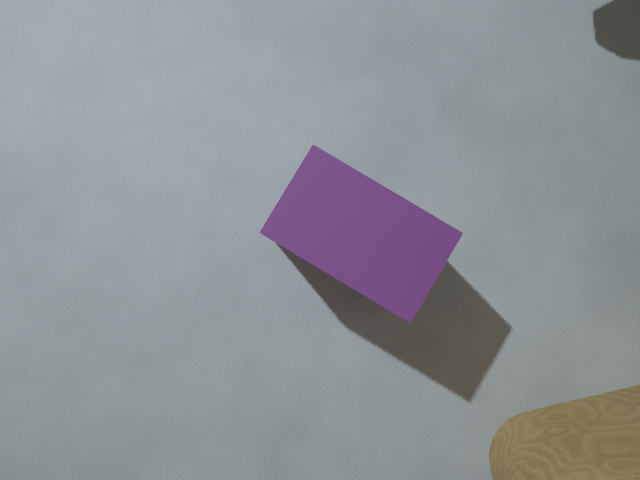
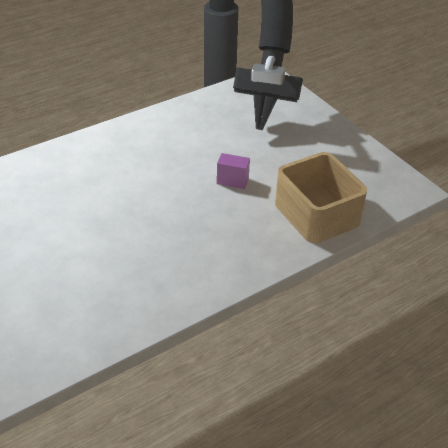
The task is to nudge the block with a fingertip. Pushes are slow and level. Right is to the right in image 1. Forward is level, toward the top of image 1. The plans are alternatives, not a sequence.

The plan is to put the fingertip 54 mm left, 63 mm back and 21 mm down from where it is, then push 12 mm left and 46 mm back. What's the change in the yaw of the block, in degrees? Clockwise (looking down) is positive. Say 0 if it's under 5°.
23

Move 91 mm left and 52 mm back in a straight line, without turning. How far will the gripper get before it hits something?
All the way

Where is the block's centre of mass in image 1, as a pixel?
[355, 237]

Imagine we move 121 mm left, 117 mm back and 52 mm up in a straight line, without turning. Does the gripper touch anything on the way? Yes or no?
No

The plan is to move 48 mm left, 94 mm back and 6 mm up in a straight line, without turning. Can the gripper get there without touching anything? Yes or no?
Yes
